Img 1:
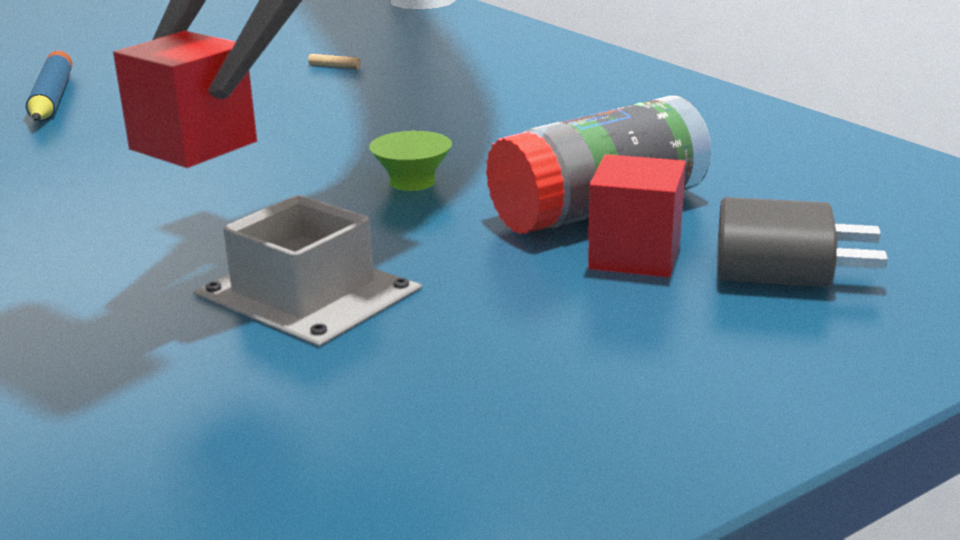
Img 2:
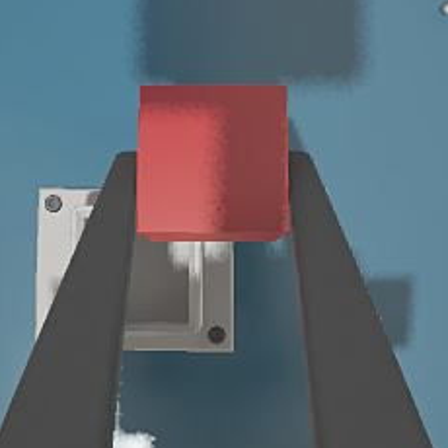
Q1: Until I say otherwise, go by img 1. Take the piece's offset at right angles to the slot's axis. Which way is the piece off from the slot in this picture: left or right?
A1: left
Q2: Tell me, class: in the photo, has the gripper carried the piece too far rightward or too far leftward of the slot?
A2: It has carried it too far leftward.
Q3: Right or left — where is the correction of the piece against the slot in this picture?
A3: Right
